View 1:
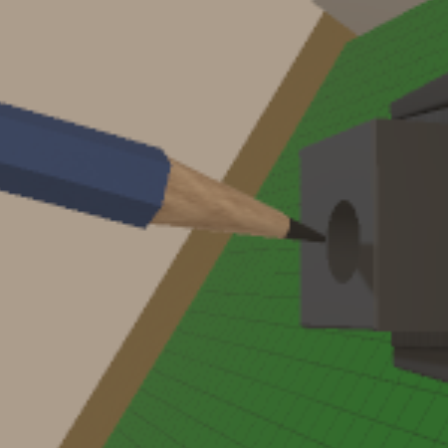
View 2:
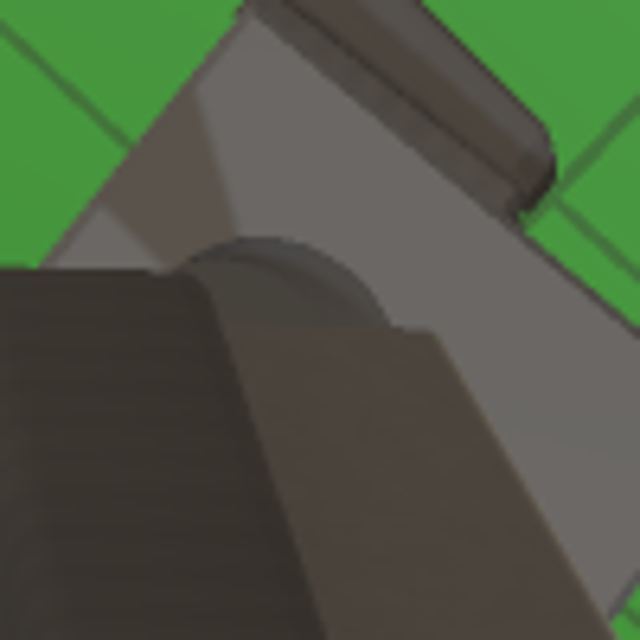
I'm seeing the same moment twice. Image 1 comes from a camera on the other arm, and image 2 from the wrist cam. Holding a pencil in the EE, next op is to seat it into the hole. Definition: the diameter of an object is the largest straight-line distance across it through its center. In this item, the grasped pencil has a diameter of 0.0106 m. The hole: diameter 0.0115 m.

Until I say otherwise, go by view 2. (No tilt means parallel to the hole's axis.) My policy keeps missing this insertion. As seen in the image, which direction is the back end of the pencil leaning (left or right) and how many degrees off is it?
Left, 14 degrees
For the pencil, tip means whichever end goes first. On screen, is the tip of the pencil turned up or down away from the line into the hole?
up
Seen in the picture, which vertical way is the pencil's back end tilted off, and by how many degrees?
Down, 5°
